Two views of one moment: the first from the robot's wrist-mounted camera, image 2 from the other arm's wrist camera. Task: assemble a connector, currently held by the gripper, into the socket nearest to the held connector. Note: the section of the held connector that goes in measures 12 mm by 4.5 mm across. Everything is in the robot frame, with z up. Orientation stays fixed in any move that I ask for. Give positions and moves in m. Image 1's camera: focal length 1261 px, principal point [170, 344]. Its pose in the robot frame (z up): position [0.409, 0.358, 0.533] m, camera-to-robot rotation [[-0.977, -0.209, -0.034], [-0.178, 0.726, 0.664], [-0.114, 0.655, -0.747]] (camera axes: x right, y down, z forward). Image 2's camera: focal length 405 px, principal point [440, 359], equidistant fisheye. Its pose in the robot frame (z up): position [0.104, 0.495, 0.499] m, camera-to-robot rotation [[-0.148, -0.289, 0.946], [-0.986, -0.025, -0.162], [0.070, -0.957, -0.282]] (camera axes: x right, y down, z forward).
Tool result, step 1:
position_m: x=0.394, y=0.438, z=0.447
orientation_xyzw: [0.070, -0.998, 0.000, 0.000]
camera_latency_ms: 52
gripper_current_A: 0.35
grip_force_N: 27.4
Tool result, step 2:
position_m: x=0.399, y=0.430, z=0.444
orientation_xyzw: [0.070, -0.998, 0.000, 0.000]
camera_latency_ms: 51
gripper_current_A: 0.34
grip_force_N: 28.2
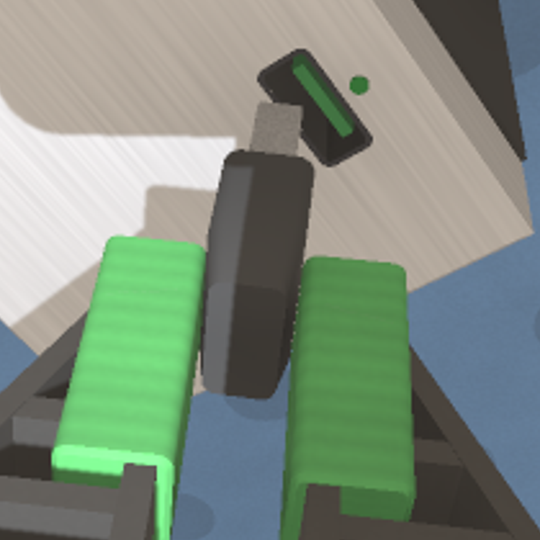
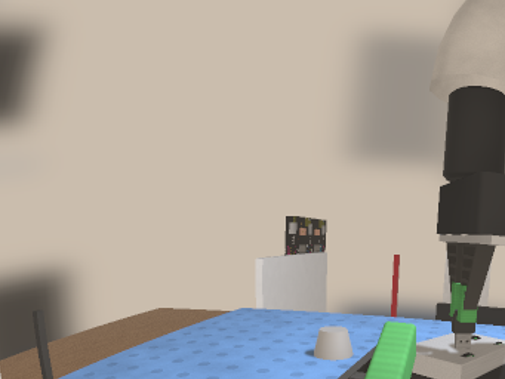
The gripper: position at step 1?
x=0.394, y=0.438, z=0.447
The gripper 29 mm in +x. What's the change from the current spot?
x=0.029, y=0.000, z=0.000
